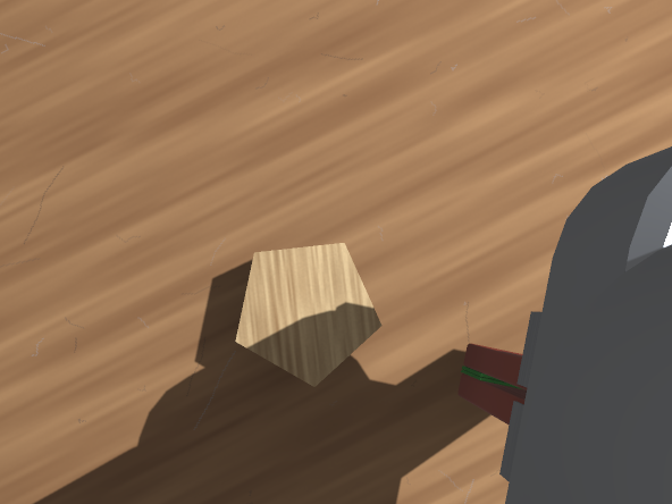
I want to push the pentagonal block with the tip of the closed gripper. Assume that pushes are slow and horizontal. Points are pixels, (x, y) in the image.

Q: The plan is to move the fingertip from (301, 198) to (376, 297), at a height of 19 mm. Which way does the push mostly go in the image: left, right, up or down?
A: down

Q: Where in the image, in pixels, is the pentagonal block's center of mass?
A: (305, 309)

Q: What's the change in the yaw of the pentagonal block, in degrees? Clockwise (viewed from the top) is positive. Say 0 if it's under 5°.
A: 47
